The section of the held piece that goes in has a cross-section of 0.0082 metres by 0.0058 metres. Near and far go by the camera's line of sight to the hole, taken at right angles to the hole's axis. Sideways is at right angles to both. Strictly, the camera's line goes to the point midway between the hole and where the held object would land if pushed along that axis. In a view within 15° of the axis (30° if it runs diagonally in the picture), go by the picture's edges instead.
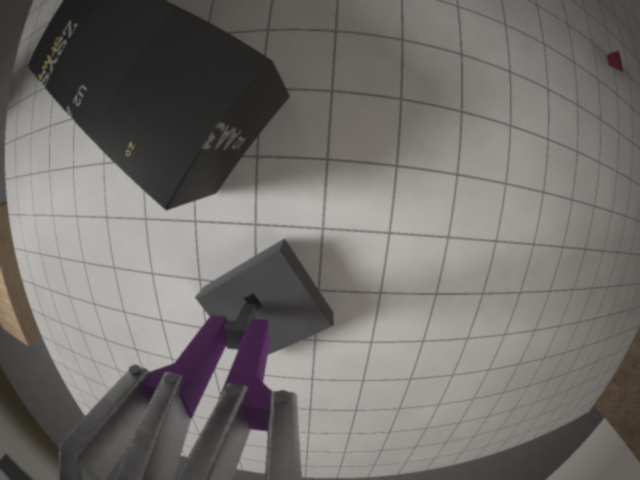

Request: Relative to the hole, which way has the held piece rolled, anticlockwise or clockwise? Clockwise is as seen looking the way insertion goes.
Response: clockwise
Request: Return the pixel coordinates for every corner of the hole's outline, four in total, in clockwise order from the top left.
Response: (243, 298), (253, 292), (263, 306), (253, 311)
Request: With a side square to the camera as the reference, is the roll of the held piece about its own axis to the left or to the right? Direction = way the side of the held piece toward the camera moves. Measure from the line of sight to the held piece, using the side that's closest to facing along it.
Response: left
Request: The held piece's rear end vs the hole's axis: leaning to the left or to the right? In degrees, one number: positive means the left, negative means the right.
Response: 0
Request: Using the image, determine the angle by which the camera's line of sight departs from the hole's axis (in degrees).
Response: 33°
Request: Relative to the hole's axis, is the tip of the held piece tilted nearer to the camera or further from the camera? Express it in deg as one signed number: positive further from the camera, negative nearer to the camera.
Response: 0
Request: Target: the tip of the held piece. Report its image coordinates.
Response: (250, 310)
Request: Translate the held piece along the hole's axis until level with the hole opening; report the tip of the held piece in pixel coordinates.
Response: (251, 307)
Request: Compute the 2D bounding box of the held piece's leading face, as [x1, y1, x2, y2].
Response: [244, 303, 256, 317]
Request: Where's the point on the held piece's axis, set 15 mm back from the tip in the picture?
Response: (243, 326)
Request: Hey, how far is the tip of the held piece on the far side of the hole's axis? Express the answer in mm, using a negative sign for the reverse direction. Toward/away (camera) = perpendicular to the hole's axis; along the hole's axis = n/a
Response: 3.6
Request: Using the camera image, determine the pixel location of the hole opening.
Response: (253, 302)
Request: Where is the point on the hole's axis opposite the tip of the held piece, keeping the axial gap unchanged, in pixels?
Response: (252, 305)
